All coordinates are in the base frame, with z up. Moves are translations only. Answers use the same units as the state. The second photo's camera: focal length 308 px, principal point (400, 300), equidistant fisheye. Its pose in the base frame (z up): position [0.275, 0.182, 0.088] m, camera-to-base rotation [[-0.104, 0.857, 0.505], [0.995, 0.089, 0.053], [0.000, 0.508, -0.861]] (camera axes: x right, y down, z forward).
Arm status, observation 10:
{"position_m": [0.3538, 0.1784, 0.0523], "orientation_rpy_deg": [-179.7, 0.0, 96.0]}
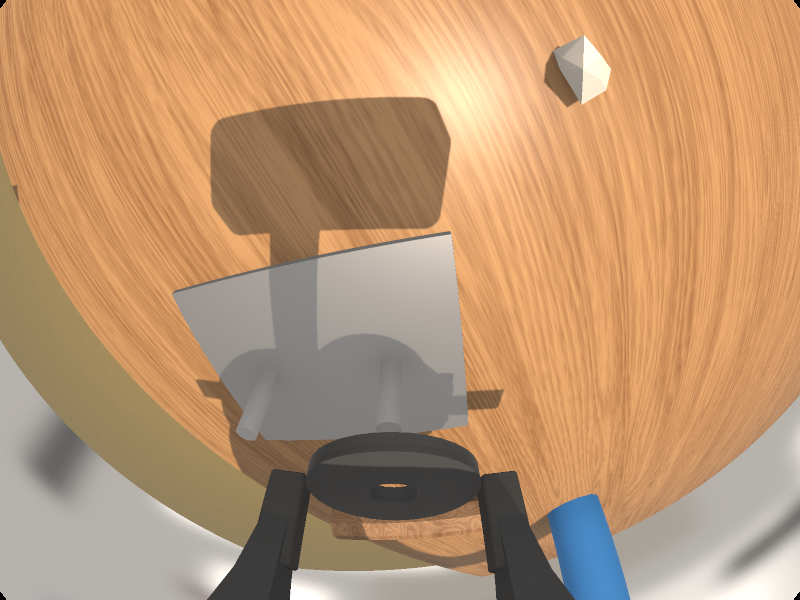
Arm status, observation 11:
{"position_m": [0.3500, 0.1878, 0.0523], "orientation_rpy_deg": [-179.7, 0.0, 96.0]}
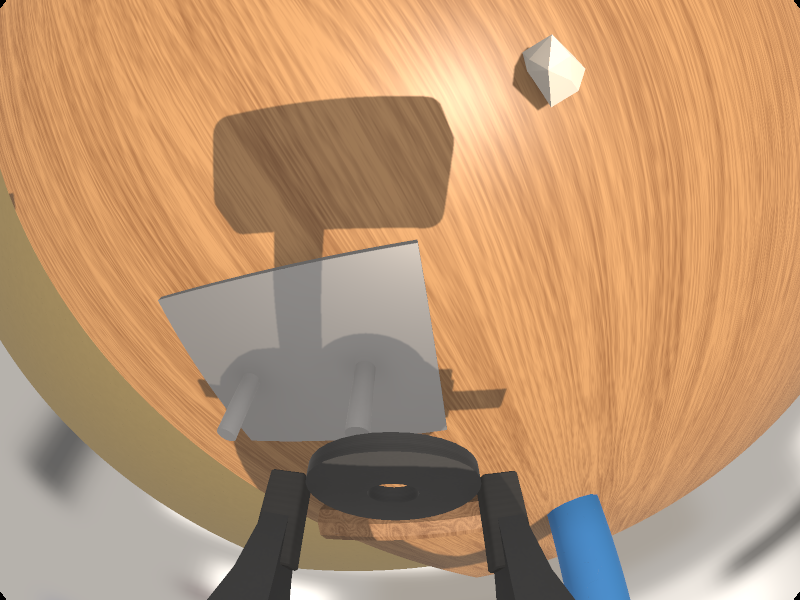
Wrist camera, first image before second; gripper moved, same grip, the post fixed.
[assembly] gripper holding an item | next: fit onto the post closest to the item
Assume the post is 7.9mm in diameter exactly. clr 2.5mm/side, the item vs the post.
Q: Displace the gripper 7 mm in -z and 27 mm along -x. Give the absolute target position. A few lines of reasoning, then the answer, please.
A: Now at [0.3500, 0.1878, 0.0523]
Move by [-0.0270, 0.0000, -0.0070]
x: 0.3500 - 0.0270 = 0.3230
y: 0.1878 + 0.0000 = 0.1878
z: 0.0523 - 0.0070 = 0.0453
Answer: [0.3230, 0.1878, 0.0453]
